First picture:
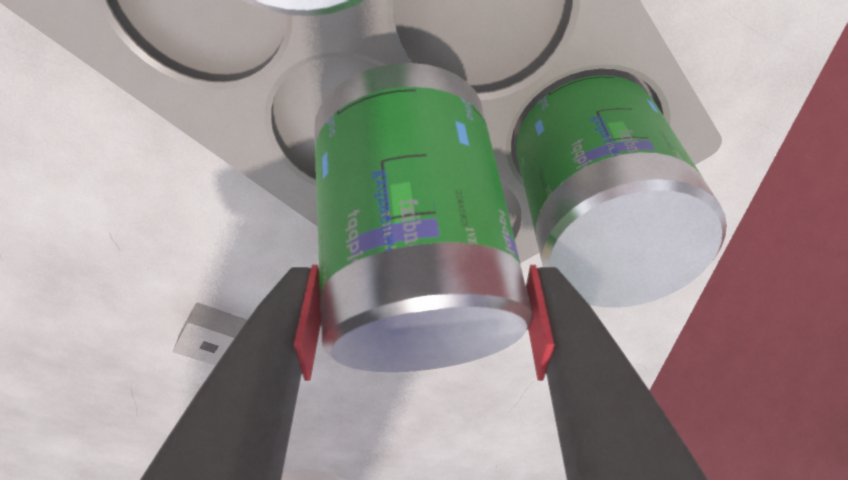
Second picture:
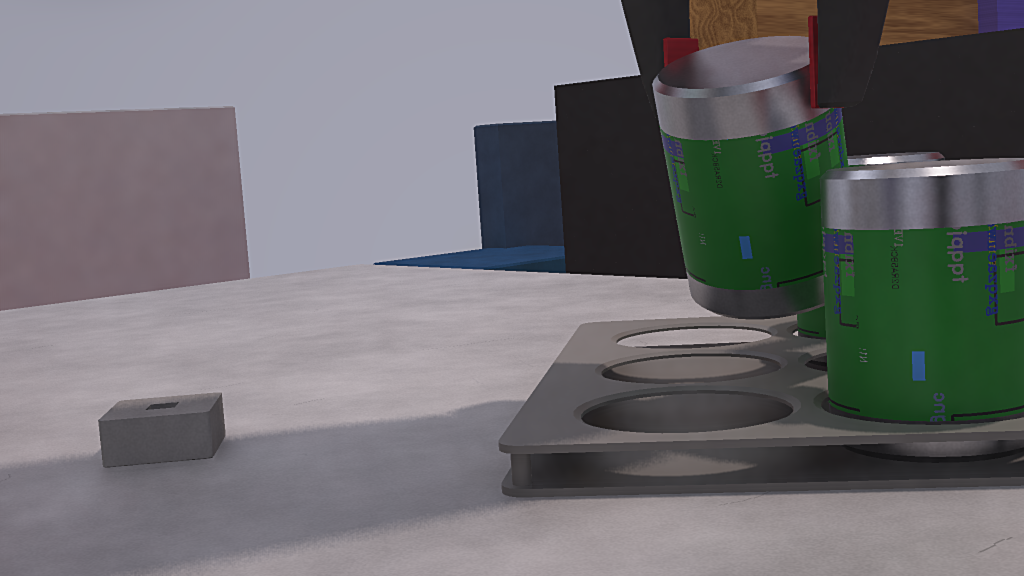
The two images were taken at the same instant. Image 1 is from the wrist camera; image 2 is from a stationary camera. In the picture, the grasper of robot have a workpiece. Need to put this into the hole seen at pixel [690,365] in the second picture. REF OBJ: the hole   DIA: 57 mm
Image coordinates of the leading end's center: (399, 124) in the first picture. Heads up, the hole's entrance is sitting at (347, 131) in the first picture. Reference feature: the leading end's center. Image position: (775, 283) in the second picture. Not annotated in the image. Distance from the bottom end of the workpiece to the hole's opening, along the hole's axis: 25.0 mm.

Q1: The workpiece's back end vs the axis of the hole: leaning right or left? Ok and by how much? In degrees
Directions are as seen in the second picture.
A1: Left, 6°
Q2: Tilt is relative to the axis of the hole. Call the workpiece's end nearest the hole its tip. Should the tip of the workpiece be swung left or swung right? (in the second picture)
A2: It should be swung left.
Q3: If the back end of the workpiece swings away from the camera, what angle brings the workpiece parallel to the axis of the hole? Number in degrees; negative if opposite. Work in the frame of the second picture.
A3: 18
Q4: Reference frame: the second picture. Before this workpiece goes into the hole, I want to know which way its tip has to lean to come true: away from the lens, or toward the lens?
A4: Toward the lens
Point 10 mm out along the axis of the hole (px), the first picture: (344, 146)
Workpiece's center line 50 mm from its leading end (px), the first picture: (418, 265)
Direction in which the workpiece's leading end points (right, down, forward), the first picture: [-0.13, -0.87, 0.48]
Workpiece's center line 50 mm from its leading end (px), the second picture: (751, 132)
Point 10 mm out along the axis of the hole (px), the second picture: (688, 334)
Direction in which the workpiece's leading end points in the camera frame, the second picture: [0.22, 0.90, 0.39]
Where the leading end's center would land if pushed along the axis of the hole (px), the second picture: (778, 362)
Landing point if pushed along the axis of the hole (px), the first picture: (402, 86)
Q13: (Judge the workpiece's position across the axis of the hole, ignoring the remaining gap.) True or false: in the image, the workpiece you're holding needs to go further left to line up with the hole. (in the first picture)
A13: True
